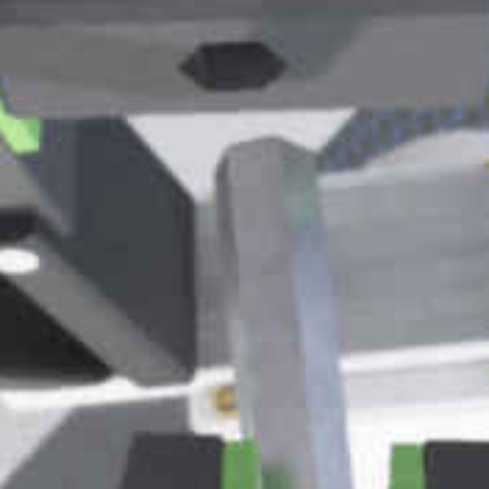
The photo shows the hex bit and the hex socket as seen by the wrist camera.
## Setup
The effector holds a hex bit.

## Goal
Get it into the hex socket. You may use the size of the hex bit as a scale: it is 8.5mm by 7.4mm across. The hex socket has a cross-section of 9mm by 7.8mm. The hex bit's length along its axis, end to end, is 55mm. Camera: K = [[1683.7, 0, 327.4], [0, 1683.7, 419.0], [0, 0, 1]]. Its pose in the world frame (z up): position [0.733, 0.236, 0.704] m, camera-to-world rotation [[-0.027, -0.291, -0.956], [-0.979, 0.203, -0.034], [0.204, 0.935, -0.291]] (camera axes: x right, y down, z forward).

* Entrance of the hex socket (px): (233, 67)
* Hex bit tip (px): (263, 156)
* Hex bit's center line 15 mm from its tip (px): (282, 330)
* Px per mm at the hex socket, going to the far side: 6.3
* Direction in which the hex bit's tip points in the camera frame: [-0.11, -0.95, 0.29]
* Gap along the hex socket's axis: 6.3 mm
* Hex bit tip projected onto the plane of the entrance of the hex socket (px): (261, 85)
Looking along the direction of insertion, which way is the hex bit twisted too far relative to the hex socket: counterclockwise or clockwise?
counterclockwise
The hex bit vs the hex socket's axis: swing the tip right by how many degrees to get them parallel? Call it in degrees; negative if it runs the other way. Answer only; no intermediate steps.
4
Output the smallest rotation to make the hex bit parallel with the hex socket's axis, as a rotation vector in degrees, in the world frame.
[-4, 0, 0]
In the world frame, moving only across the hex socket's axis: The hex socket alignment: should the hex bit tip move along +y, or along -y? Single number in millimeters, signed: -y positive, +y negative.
-2.0
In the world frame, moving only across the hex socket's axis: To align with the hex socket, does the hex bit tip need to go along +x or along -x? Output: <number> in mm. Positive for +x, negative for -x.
3.2
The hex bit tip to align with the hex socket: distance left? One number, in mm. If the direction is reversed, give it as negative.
2.2
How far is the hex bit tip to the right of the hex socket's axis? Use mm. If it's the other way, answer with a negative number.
2.2
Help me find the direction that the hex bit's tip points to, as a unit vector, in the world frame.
[0.00, -0.09, -1.00]
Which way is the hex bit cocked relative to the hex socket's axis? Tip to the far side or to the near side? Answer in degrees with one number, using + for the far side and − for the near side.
0
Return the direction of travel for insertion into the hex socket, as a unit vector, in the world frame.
[-0.01, -0.17, -0.99]
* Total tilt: 4°
